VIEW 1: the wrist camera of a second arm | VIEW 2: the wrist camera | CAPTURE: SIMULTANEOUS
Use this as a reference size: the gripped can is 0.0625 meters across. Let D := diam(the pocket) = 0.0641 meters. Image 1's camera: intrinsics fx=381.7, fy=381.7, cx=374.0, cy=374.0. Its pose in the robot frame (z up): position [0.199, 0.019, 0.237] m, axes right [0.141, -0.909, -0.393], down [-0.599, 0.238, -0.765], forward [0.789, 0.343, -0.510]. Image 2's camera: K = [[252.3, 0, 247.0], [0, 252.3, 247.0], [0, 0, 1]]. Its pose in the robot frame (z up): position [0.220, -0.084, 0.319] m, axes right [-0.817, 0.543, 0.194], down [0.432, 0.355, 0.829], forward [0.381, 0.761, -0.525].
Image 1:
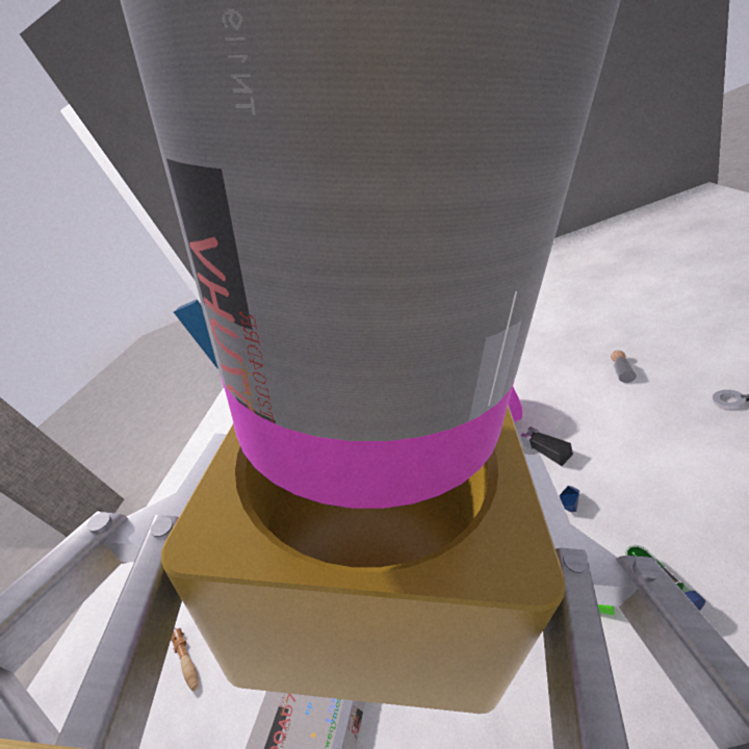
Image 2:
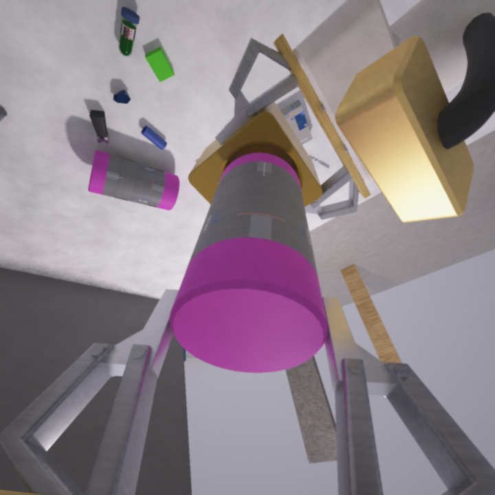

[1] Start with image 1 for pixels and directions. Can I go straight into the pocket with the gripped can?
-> Yes. It's lined up and straight, so push it straight in.
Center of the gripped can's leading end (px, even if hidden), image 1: [368, 404]
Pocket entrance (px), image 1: [367, 446]
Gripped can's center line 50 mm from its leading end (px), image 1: [370, 179]
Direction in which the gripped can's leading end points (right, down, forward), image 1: [-0.01, 0.82, 0.57]
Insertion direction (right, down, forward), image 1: [-0.01, 0.82, 0.57]
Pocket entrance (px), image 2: [260, 184]
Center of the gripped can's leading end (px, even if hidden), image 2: [259, 192]
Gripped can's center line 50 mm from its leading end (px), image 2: [256, 230]
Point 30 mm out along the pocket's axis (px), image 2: [258, 202]
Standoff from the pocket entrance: 0.014 m
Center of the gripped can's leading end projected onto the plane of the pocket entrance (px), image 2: [259, 184]
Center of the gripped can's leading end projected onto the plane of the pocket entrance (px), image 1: [368, 445]
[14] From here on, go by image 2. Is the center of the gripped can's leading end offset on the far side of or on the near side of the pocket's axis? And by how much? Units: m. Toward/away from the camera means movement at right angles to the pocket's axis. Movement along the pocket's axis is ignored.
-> 0.000 m
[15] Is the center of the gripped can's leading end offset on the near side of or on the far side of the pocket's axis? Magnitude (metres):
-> 0.000 m
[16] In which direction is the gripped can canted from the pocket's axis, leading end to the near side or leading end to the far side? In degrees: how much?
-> 0°
